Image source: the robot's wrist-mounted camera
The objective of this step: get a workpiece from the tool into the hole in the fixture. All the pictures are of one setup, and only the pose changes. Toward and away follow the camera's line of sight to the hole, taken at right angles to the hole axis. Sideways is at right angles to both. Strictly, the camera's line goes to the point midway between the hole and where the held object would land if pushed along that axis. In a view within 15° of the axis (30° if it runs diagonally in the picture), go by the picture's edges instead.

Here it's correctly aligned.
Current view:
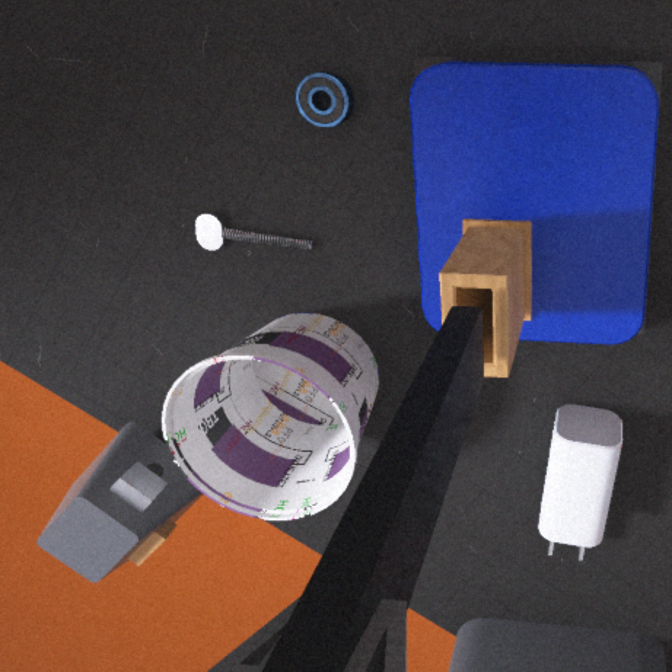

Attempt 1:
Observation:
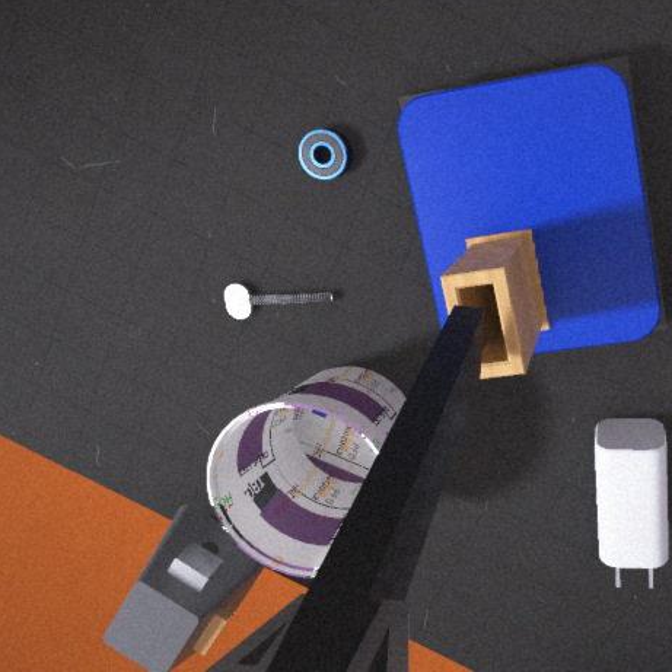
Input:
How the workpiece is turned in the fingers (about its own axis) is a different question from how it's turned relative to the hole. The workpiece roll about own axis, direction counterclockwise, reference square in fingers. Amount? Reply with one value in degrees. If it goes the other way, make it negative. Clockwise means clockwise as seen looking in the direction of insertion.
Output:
-5
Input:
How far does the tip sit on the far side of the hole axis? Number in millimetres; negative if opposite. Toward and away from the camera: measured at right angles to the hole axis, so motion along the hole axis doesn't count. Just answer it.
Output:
1.6
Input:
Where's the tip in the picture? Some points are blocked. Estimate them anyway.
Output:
(467, 342)
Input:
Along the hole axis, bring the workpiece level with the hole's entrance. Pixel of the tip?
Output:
(476, 328)

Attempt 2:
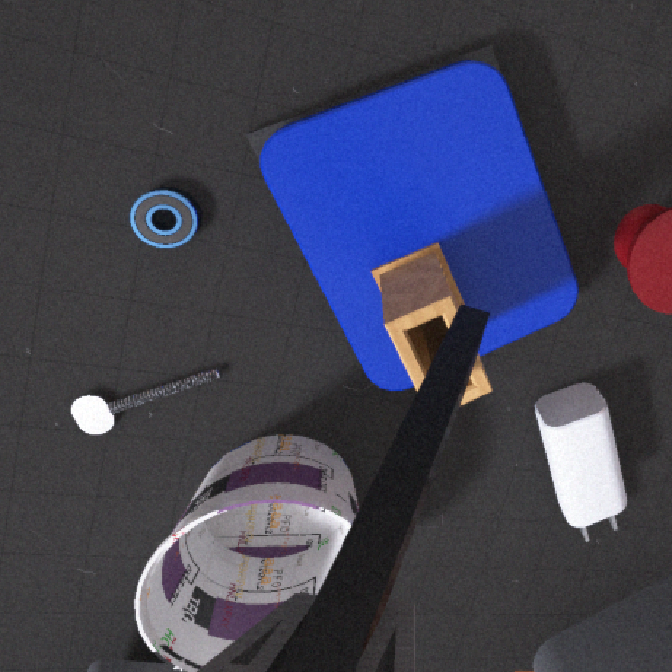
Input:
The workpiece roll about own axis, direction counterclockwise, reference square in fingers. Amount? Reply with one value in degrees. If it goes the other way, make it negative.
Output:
-17
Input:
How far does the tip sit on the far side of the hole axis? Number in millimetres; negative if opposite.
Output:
-4.2
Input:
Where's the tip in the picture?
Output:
(465, 342)
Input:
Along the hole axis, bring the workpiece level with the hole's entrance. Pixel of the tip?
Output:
(463, 337)

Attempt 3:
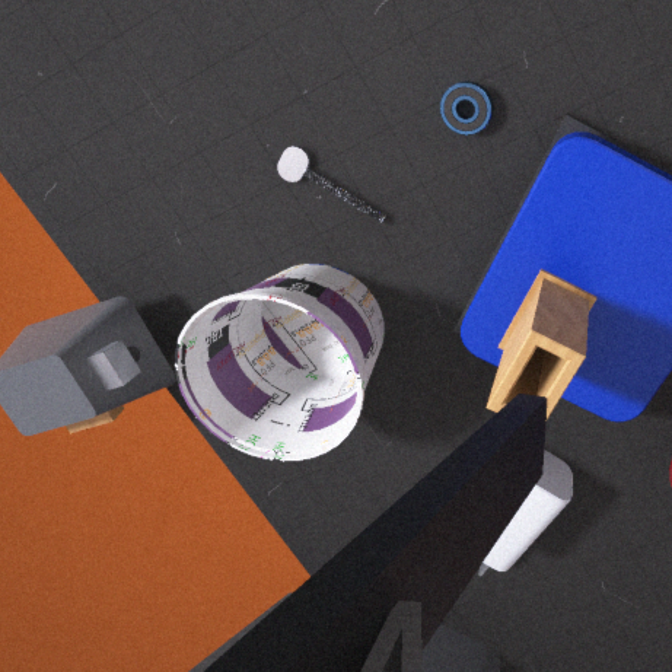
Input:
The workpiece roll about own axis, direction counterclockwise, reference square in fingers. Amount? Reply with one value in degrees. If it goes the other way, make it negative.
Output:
-2
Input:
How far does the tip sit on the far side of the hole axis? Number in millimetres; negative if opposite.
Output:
-1.1
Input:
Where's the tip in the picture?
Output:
(530, 433)
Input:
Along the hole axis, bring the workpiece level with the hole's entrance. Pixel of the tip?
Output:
(540, 381)

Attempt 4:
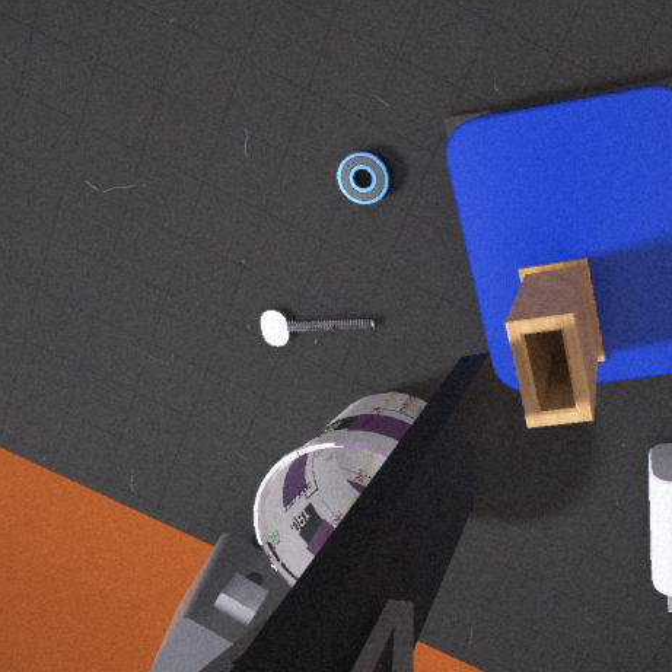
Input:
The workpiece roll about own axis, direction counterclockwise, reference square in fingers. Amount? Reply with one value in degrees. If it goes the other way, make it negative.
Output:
13
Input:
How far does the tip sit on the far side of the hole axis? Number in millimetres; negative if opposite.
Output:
10.7
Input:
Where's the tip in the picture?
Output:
(484, 391)
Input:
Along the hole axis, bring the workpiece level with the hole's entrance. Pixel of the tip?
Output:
(484, 389)

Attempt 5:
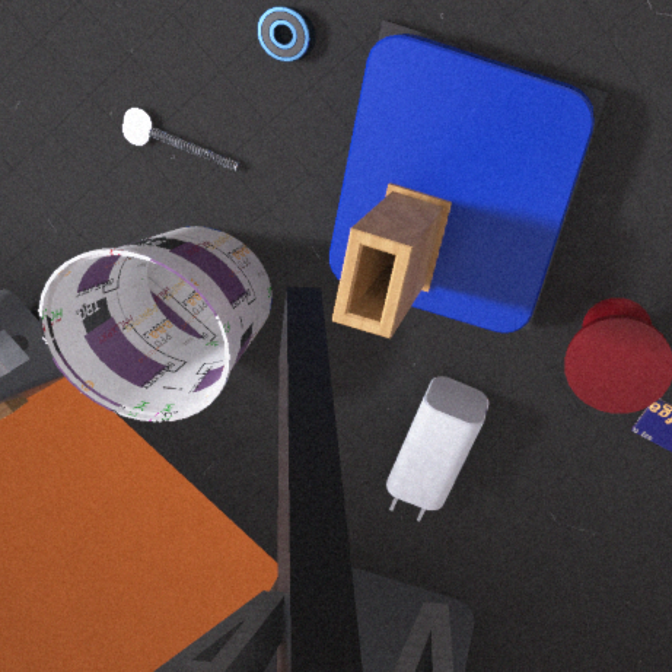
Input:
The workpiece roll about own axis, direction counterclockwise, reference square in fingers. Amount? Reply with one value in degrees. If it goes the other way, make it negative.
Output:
-14
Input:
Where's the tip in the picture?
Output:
(300, 324)
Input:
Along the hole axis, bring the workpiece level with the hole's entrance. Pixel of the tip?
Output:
(343, 277)

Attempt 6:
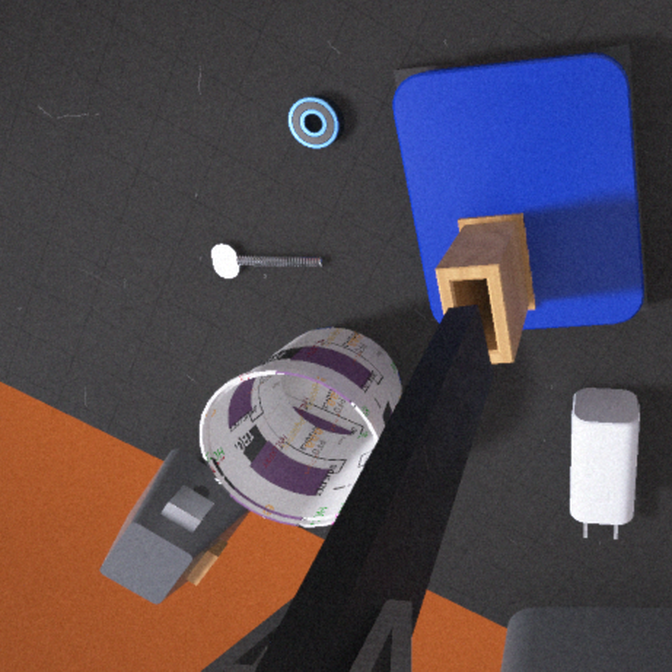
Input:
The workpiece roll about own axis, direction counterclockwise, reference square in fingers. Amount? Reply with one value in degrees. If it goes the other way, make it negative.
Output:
10
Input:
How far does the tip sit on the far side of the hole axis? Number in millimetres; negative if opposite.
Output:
-2.2
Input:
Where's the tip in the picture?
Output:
(471, 341)
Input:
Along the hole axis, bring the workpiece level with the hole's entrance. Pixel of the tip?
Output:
(482, 313)

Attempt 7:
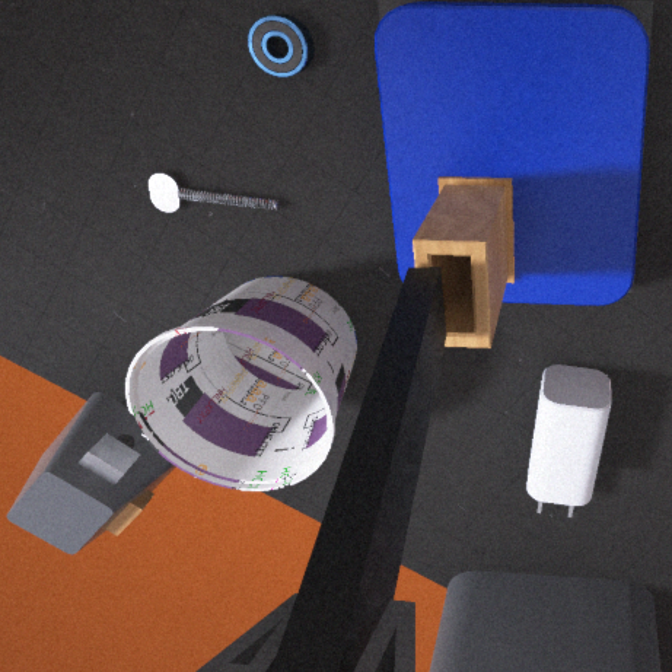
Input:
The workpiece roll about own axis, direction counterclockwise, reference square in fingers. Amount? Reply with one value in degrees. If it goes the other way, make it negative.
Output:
0
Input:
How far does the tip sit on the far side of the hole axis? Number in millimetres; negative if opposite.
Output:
3.7
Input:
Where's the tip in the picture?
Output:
(428, 302)
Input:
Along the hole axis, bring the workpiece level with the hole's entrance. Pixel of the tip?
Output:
(429, 300)
